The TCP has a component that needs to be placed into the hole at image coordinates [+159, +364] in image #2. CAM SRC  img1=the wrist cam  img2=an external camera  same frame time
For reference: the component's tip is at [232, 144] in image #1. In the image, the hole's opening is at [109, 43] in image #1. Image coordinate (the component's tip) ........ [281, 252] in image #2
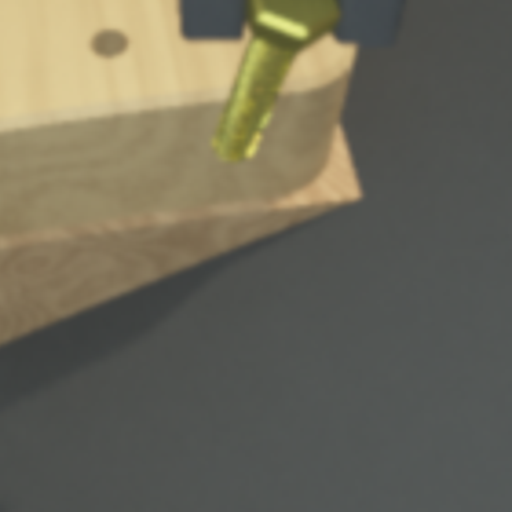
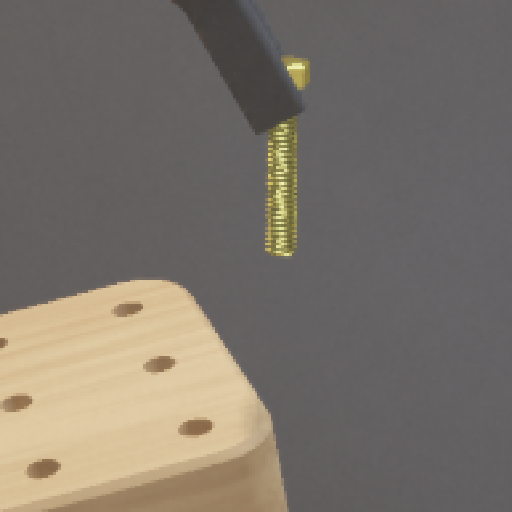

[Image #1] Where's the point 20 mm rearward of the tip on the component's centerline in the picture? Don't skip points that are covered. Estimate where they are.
[260, 76]
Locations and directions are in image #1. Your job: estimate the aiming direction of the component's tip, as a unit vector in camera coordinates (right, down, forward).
[-0.15, 0.20, 0.97]
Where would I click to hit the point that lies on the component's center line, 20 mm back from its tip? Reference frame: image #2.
[282, 155]
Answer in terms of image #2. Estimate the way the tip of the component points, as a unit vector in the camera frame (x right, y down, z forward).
[0.04, 0.96, 0.29]
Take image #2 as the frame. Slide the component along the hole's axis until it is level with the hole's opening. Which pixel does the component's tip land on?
[289, 295]
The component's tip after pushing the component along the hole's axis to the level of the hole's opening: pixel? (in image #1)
[229, 182]
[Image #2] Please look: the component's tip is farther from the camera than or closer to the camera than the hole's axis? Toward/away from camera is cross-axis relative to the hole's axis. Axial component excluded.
farther
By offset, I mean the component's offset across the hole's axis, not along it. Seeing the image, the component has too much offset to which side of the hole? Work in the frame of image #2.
The right
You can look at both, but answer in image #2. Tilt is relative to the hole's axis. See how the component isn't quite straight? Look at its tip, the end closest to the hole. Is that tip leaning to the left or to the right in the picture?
Left
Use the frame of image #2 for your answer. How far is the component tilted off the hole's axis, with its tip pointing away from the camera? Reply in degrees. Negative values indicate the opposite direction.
-7.3
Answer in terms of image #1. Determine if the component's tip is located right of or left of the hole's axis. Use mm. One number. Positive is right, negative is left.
18.6
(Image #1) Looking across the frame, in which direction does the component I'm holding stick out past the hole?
To the right.
